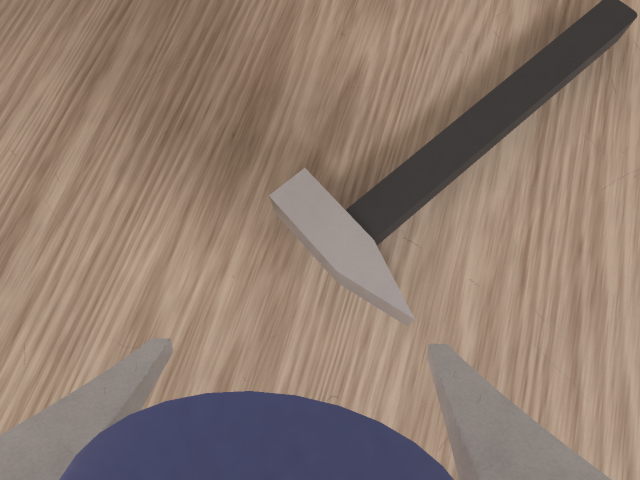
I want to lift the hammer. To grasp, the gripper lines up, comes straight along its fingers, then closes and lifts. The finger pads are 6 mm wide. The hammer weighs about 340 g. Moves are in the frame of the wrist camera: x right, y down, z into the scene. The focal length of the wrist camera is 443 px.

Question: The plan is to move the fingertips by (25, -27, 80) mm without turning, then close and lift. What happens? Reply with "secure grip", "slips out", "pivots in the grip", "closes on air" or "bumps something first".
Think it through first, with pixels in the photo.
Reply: Open fingertips: (276, 252) and (438, 254)
Their height above the table: 14 mm
Way in: clear.
The fingers overlap it by 15 mm from their tips.
Width at the pads: 35 mm
Once gripped, the pads press on it about 10° from head-on.
Weight: about 340 g
Center of mass: (357, 223)
The pads can hold that.
Answer: secure grip
